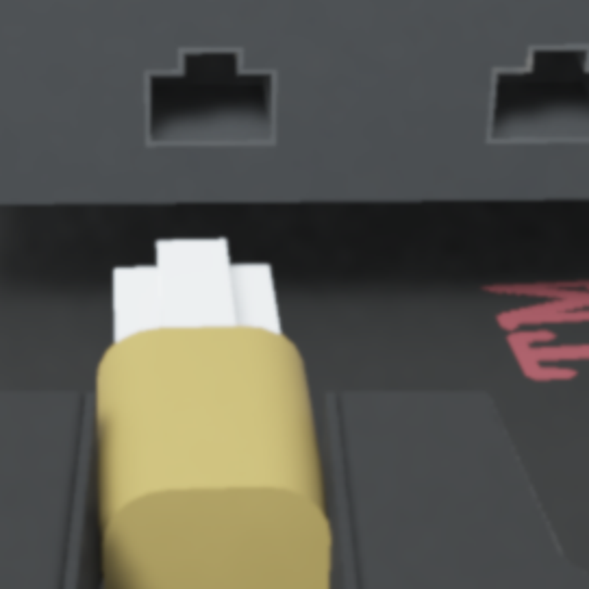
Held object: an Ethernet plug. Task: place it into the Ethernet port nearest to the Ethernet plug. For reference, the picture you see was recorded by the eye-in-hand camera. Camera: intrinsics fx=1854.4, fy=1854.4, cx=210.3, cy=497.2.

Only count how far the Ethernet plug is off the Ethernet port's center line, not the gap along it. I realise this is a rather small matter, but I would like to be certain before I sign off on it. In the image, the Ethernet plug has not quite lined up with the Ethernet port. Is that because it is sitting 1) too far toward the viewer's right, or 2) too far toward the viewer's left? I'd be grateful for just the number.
2

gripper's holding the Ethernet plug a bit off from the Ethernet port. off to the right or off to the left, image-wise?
to the left

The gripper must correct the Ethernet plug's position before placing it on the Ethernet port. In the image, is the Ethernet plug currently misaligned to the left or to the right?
To the left

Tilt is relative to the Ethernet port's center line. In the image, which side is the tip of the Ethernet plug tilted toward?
Left

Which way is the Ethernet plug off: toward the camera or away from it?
Toward the camera, 2.0 mm.

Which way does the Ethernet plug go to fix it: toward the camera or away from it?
Away from the camera, 2.0 mm.

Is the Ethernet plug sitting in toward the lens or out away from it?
in
